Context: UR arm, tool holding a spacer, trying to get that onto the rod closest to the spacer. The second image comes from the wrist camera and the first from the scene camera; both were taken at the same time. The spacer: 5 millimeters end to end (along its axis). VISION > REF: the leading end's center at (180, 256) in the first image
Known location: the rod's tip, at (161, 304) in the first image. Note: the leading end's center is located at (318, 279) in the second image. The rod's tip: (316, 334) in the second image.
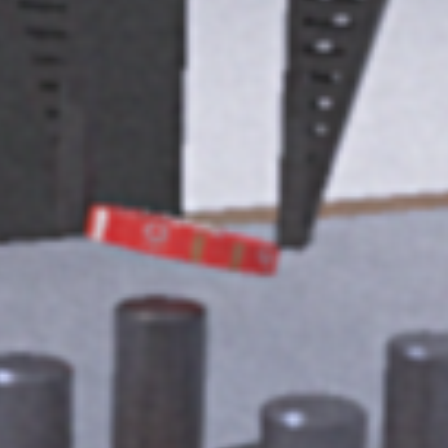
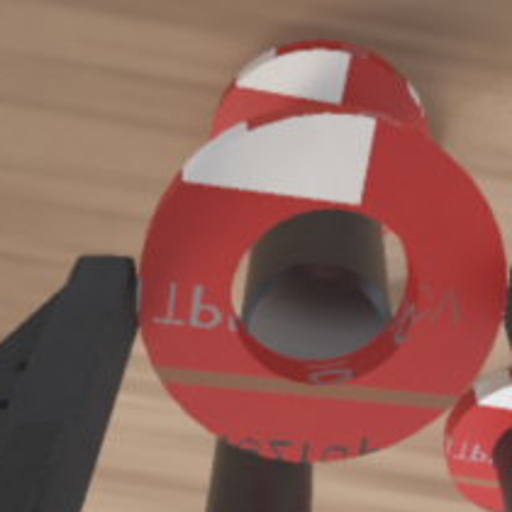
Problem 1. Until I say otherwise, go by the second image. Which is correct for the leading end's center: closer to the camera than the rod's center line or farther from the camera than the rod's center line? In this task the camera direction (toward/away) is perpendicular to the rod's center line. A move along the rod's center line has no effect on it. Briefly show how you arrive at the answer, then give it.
The second image: leading end at (318, 279), rod at (316, 334)
The first image: leading end at (180, 256), rod at (161, 304)
Let g be the gap along the axis, d the offset away from the second image's camera, and s the offset to the right in the second image
s ≈ 0.2 mm
In the second image it looks -5.2 mm out along the axis: 0.58 g + 0.82 d = -5.2
In the first image it looks 8.3 mm out along the axis: 0.98 g - 0.21 d - 0.06 s = 8.3
Solving: g = 6.2 mm, d = -10.7 mm
=> Closer

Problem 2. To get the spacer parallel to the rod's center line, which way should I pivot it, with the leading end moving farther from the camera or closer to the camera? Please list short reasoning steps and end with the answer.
Leading end at (318, 279)
10 mm back along its center line: (334, 321)
If it were straight, that would be at (317, 341)
The difference has a component of 18.7 px closer to the camera
At about 9.8 px/mm, that's 18.7 / 9.8 = 1.9 mm
Its rear end leans asin(1.9 / 10) = 11° that way, so its leading end points farther from the camera
=> Closer

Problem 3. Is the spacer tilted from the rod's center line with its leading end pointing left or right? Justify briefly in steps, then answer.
Leading end at (318, 279)
10 mm back along its center line: (334, 321)
If it were straight, that would be at (317, 341)
The difference has a component of 16.1 px right
At about 11.94 px/mm, that's 16.1 / 11.94 = 1.3 mm
Its rear end leans asin(1.3 / 10) = 7° that way, so its leading end points left
=> Left
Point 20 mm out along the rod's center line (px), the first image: (164, 187)
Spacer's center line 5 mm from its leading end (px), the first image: (186, 227)
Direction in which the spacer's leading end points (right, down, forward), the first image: [-0.21, 0.97, 0.08]
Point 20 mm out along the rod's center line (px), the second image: (313, 468)
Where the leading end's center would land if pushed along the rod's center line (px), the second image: (319, 246)
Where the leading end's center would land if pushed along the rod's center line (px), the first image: (179, 291)
